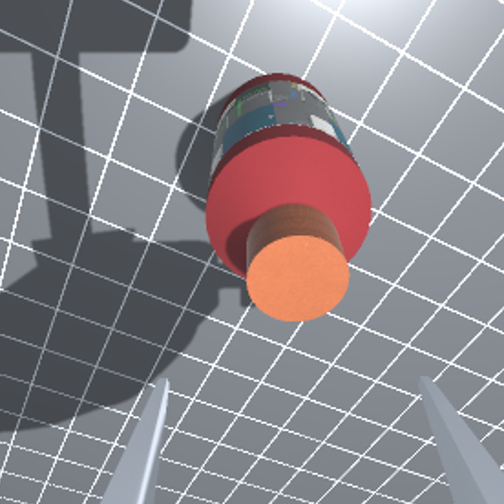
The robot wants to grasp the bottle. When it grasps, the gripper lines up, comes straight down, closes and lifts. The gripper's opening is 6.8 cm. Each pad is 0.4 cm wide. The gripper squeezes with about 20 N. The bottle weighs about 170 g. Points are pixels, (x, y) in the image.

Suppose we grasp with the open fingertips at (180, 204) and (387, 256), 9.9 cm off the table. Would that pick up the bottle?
Yes.
